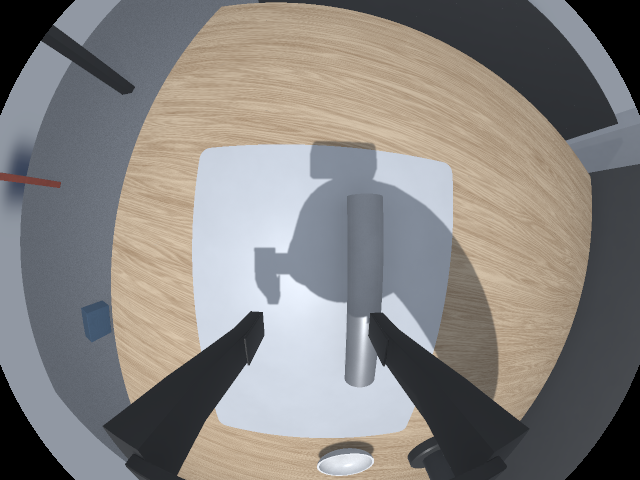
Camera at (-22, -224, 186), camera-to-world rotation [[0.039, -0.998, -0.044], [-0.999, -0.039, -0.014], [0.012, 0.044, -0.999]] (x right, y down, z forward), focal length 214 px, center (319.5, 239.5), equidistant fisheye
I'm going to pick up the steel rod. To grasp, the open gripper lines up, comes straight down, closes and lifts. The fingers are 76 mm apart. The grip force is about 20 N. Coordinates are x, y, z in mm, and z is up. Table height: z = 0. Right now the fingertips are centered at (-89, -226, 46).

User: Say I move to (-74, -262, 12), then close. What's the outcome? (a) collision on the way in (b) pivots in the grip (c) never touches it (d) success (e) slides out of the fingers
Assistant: d
